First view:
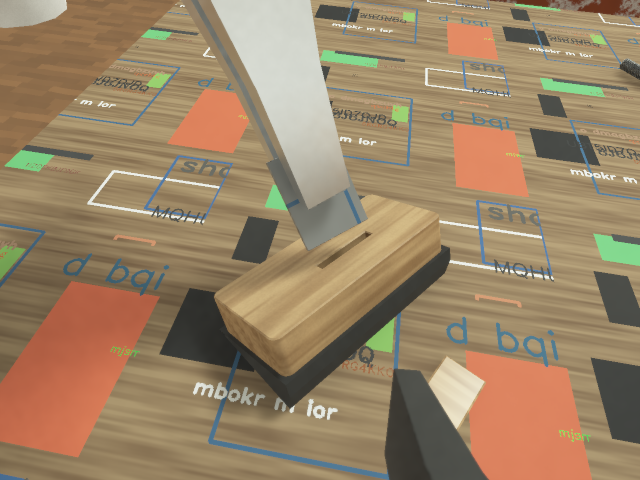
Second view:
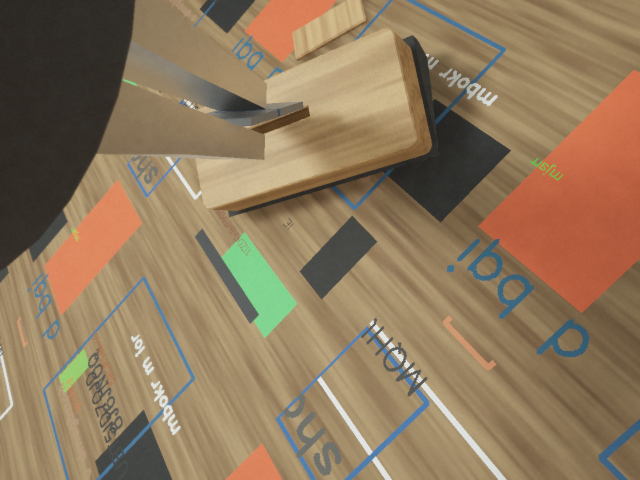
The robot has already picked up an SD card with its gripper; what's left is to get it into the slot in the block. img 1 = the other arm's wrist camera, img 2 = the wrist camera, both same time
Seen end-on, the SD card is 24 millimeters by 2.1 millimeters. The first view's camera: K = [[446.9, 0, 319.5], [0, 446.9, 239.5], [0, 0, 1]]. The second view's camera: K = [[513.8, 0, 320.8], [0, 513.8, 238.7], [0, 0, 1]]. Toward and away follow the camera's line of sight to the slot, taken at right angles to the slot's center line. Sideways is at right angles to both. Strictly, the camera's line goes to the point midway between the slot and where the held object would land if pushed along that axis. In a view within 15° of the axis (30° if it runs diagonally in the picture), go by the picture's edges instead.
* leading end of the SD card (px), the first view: (337, 234)
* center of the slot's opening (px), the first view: (344, 248)
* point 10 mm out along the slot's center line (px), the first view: (339, 225)
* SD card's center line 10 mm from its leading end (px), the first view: (326, 208)
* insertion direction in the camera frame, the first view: [0.20, 0.83, 0.52]
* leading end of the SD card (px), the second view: (268, 106)
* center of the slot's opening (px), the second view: (276, 123)
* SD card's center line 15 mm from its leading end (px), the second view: (244, 113)
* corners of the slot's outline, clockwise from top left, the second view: (245, 130), (307, 106), (309, 116), (247, 139)
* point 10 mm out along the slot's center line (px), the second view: (259, 117)
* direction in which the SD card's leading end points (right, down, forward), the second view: [0.38, -0.36, 0.85]
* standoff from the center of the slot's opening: 9.1 mm
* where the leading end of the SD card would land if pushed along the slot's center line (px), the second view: (284, 112)
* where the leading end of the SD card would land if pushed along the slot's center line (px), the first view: (342, 256)

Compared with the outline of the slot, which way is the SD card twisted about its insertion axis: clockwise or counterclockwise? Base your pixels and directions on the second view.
It's twisted clockwise.

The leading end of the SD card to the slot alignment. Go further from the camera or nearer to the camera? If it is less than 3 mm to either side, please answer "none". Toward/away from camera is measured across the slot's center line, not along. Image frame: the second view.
none

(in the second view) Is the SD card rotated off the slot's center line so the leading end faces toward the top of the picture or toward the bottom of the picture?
up

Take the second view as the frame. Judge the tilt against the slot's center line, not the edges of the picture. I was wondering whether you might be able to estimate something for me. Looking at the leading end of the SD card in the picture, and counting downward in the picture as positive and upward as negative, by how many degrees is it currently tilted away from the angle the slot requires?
-17°

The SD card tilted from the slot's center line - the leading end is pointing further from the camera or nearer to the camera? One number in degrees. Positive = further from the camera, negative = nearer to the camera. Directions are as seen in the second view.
11

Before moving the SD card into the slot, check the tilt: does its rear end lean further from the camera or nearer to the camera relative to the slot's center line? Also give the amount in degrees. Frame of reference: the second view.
nearer, 11°

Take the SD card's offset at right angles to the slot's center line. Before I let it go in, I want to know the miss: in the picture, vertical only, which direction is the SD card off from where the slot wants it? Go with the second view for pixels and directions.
Up

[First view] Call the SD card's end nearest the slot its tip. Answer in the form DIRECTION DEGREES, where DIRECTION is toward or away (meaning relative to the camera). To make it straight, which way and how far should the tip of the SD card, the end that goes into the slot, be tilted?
away 17
